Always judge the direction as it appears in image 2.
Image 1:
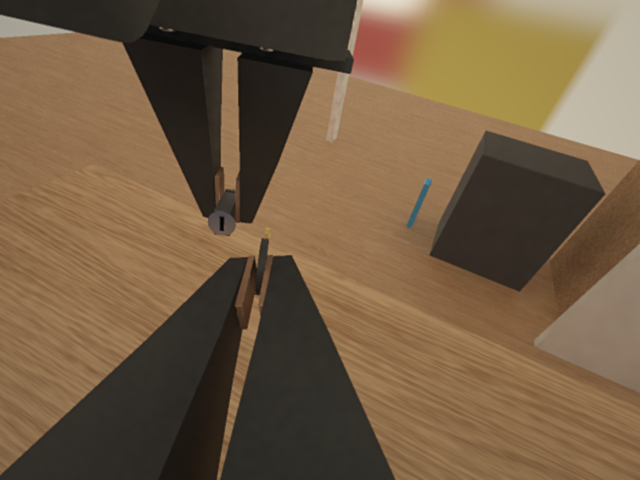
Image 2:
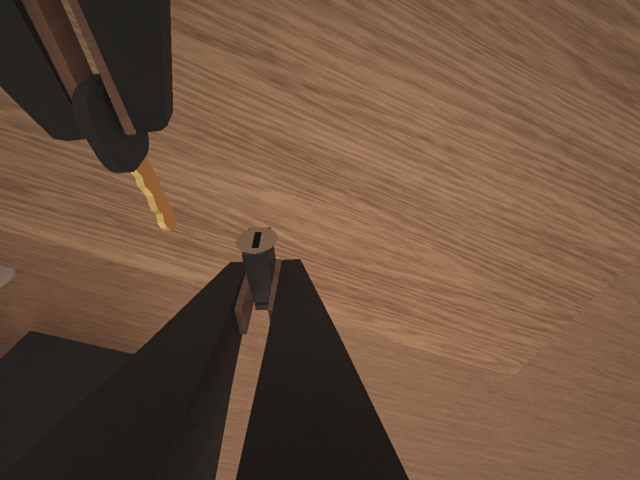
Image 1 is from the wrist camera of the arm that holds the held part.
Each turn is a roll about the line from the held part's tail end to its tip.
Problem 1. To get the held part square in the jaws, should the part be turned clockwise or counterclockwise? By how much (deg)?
Counterclockwise, 11°
